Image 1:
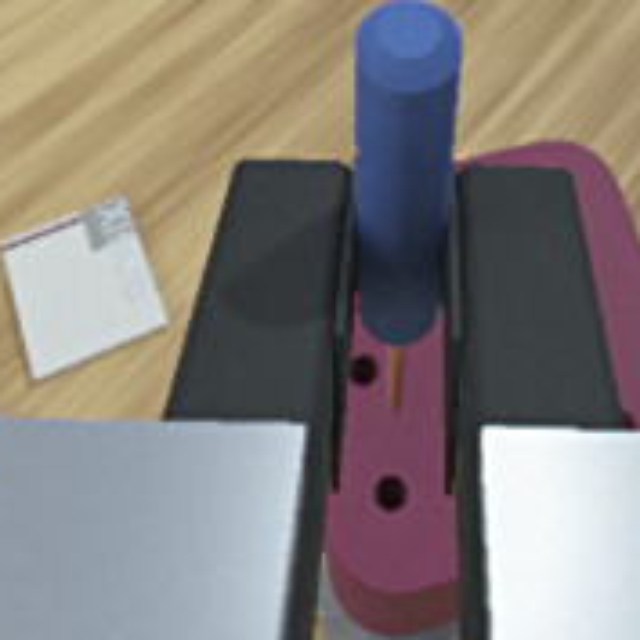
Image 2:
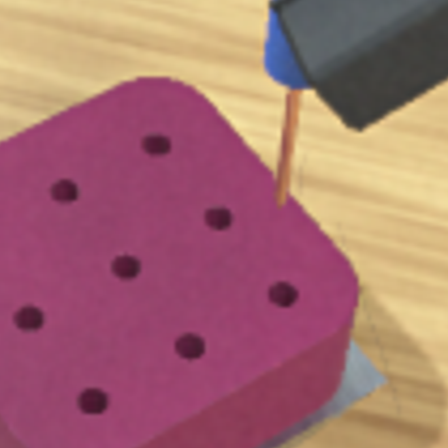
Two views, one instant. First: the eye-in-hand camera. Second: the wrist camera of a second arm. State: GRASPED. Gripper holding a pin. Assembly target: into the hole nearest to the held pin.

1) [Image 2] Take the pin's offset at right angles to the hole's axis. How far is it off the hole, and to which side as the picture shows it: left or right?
2.4 mm to the left

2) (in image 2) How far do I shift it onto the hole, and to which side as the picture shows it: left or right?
2.4 mm to the right

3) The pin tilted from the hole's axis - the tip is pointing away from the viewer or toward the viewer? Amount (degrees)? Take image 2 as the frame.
0°

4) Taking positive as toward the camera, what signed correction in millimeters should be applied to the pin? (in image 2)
-1.1 mm
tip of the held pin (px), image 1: (394, 412)
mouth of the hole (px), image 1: (391, 493)
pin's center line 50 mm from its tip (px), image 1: (401, 235)
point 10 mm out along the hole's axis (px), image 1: (391, 469)
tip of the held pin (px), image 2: (279, 208)
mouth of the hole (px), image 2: (283, 293)
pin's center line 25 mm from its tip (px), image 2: (293, 100)
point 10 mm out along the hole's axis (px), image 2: (288, 257)
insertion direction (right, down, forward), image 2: [-0.12, 0.58, 0.80]
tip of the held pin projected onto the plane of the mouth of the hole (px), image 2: (267, 297)
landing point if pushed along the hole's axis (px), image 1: (392, 472)

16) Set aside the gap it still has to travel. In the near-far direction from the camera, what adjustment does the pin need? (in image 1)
Move it nearer the camera.

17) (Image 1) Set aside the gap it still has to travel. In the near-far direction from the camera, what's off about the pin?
It's too far from the camera.
